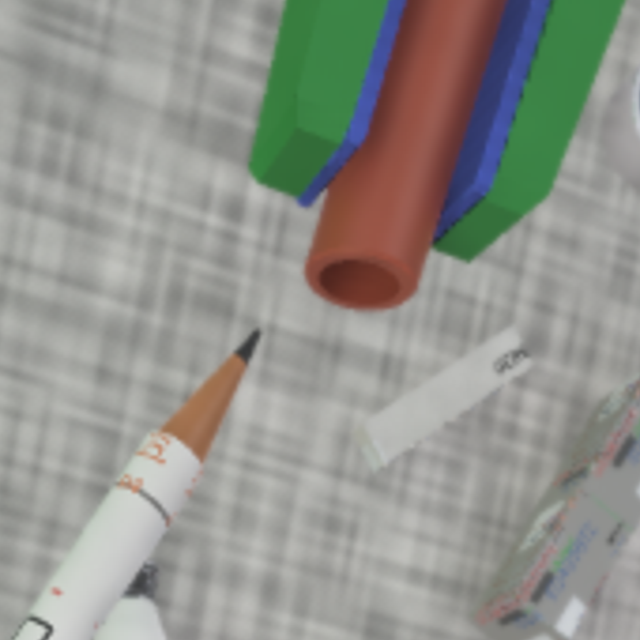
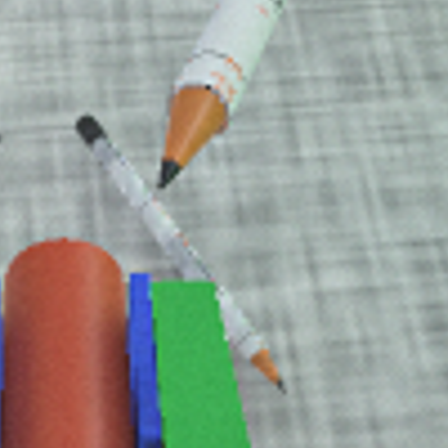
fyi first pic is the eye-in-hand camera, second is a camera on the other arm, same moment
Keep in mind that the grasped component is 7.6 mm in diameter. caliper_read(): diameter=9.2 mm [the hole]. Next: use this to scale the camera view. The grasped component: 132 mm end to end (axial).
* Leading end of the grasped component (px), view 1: [259, 331]
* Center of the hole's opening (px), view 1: [358, 283]
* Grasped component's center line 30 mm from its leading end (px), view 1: [98, 570]
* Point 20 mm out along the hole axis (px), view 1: [302, 468]
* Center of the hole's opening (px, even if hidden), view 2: [64, 283]
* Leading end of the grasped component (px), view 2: [161, 187]
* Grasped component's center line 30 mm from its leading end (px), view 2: [230, 47]
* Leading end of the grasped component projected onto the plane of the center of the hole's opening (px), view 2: [166, 246]
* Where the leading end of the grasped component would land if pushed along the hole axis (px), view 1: [288, 230]
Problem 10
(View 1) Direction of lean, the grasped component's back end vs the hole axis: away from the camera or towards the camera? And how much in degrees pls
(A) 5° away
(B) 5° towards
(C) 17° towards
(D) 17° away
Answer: B
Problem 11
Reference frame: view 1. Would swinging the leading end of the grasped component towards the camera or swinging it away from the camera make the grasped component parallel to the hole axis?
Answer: Towards
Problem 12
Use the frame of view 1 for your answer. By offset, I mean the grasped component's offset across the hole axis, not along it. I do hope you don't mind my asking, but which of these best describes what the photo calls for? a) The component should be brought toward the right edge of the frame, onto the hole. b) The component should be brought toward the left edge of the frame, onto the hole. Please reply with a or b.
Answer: a
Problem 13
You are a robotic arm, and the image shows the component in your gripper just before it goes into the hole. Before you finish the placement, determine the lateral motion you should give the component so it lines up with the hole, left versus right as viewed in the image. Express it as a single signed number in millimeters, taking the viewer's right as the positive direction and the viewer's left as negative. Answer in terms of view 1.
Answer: +9.1 mm
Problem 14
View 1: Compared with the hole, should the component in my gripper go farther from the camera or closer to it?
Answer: It should go farther from the camera.
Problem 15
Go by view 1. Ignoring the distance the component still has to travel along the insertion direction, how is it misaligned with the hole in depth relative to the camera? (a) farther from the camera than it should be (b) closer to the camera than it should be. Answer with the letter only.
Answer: b
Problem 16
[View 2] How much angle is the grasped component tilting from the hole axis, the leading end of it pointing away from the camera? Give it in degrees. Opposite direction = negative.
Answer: -1
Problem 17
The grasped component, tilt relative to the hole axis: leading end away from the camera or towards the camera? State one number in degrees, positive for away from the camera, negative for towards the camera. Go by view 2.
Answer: -1
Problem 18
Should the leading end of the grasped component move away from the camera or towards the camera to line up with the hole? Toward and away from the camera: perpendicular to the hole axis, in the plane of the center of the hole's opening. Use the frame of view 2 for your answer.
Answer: Away
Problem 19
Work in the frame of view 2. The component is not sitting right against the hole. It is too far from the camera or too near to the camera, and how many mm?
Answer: Too near to the camera, by 4.3 mm.
